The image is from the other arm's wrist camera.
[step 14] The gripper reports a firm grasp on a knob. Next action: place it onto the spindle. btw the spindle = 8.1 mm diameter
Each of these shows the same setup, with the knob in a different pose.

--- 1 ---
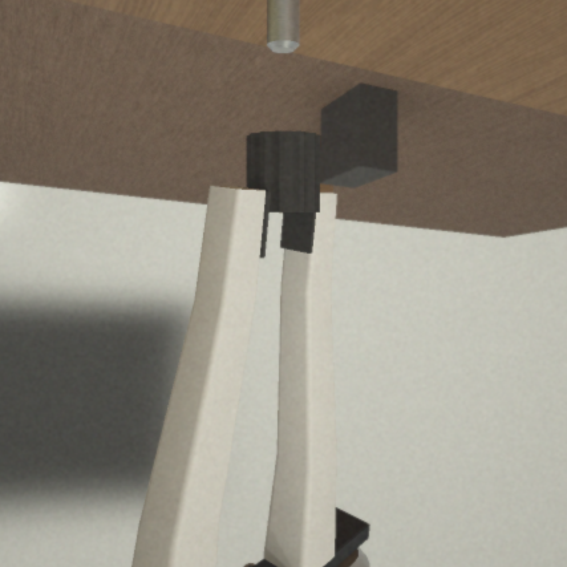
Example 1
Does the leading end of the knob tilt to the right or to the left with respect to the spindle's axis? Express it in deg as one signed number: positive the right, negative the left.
0
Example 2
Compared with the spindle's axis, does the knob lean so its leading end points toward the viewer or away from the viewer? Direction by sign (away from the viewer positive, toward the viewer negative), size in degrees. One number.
0
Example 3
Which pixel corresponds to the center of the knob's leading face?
(283,135)

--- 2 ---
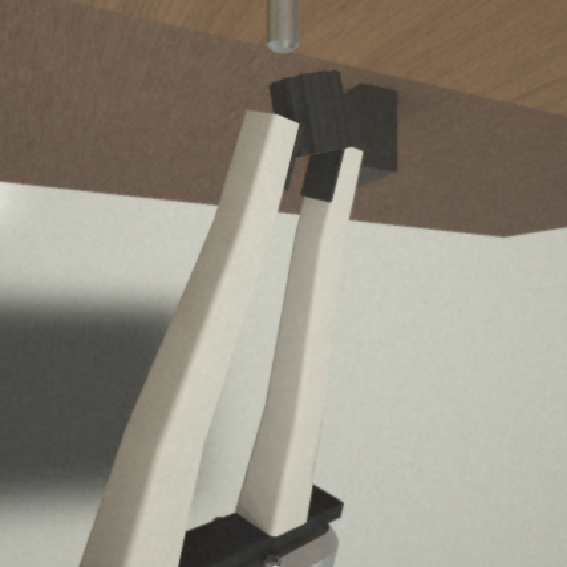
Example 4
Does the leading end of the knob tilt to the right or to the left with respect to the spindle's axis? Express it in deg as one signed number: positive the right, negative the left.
-10
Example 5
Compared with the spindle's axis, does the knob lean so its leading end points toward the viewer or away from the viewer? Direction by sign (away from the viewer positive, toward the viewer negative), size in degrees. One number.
-4
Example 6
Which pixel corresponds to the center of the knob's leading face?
(304,79)

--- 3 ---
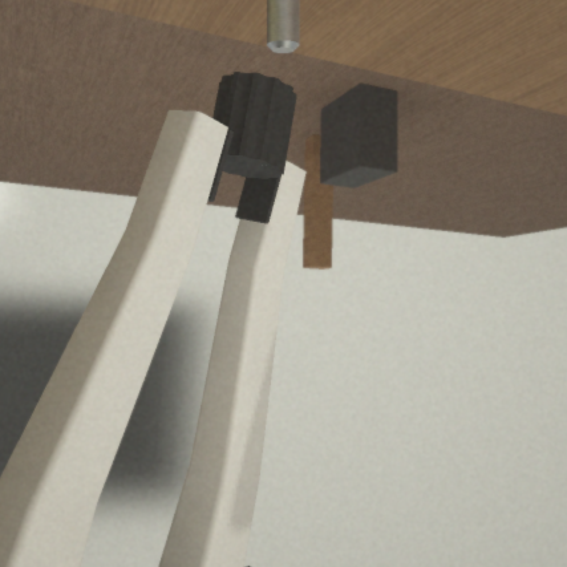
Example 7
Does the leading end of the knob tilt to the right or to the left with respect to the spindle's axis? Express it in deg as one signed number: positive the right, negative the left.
10
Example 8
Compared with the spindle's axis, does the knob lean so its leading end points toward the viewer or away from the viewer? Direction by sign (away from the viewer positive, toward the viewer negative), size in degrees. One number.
11
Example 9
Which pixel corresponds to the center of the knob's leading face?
(258,89)

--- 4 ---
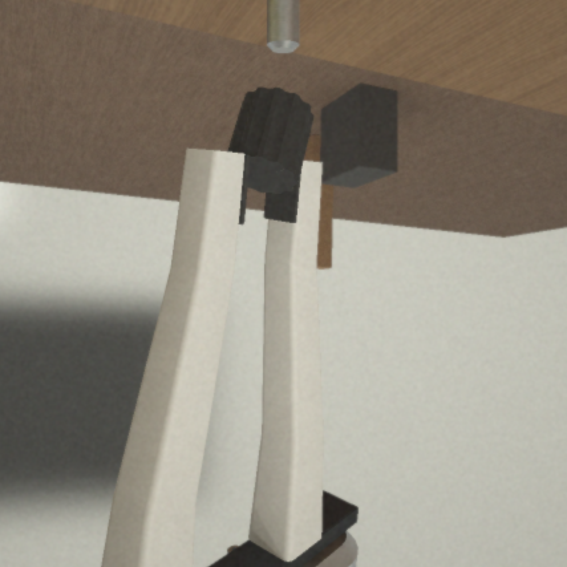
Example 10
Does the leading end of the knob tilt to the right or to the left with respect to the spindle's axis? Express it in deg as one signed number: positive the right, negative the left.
13
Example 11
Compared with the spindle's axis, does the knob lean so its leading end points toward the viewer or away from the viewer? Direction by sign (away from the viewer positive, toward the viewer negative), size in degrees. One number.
24
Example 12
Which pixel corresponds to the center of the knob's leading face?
(278,109)

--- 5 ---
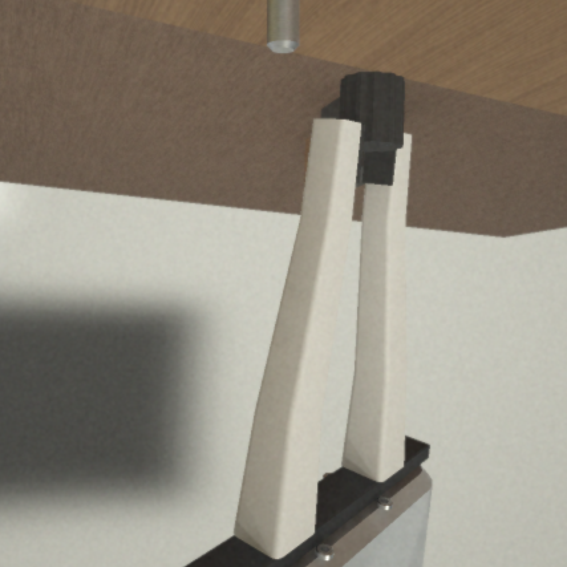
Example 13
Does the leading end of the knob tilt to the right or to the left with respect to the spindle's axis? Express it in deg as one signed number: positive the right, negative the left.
2
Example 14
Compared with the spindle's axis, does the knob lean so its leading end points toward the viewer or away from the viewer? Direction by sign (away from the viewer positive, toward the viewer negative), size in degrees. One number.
4
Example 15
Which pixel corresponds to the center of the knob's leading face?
(372,80)
